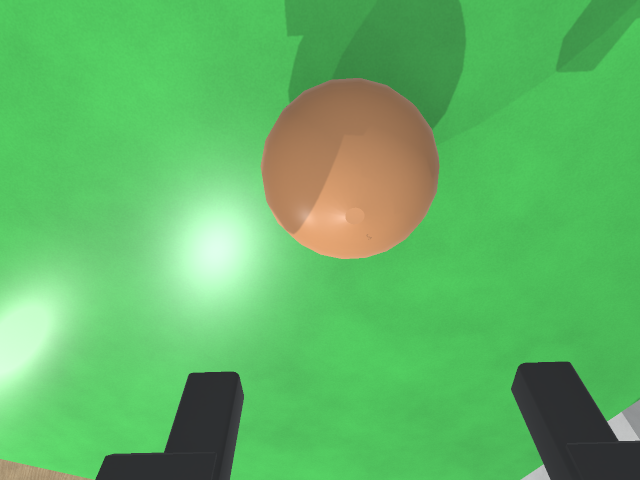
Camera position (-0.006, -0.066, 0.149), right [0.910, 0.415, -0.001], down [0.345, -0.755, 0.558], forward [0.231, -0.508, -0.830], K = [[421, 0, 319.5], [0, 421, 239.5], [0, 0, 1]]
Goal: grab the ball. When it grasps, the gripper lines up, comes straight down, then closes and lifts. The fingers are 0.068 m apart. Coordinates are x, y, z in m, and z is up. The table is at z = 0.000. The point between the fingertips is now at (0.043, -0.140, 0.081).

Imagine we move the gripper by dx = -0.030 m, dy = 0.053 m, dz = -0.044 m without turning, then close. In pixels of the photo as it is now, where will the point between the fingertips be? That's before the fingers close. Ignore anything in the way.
(355, 85)

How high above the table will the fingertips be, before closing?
0.037 m

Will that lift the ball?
No.
